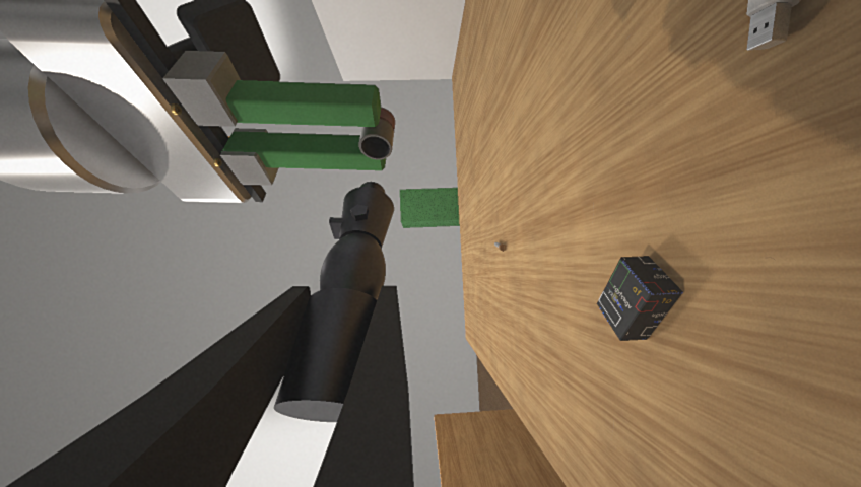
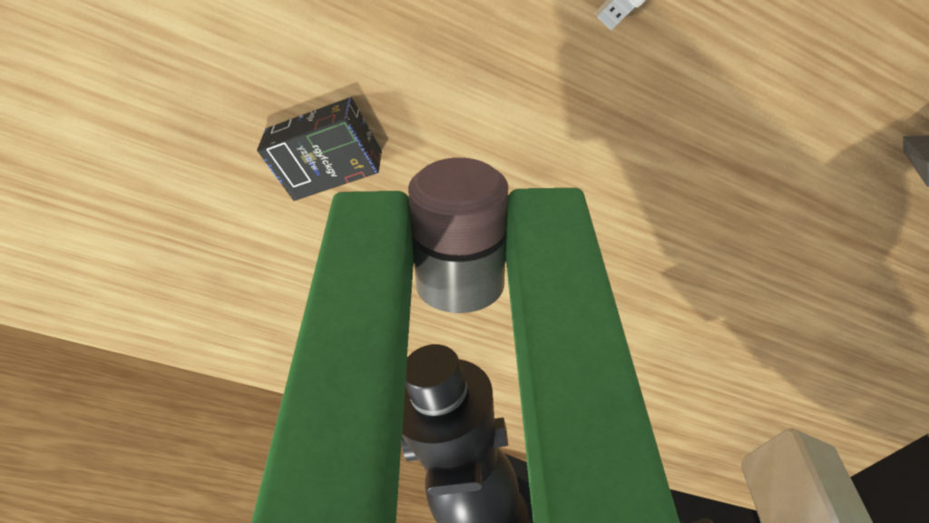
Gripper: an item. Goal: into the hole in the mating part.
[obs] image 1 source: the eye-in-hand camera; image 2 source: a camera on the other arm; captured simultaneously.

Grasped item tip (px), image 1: (372, 191)
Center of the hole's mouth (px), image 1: (375, 147)
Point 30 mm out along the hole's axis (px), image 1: (368, 192)
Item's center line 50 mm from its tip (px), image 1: (354, 272)
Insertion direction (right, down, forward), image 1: [0.02, -0.86, 0.51]
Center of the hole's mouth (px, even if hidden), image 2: (460, 283)
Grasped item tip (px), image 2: (429, 365)
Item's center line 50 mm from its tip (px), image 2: (471, 488)
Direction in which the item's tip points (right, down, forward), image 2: [-0.19, -0.76, -0.62]
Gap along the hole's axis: 23.5 mm
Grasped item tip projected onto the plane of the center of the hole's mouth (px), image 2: (424, 283)
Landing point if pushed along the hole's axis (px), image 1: (377, 158)

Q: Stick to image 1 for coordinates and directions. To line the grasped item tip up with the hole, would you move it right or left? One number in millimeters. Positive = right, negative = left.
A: -1.8

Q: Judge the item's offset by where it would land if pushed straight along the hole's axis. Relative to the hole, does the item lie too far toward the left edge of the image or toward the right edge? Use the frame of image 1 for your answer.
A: It lies too far toward the right edge.

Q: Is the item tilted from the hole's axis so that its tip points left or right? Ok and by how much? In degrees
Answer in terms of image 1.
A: Right, 3°

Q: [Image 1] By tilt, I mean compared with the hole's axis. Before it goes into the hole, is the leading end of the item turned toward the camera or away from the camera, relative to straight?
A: away

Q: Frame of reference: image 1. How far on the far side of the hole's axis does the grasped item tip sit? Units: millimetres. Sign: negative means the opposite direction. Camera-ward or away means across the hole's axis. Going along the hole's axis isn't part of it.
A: 6.7

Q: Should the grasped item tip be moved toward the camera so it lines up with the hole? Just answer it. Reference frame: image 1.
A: Yes

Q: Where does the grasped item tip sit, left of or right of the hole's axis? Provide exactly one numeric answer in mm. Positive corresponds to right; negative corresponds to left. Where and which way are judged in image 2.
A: -7.0

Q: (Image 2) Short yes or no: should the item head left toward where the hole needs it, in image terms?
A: No
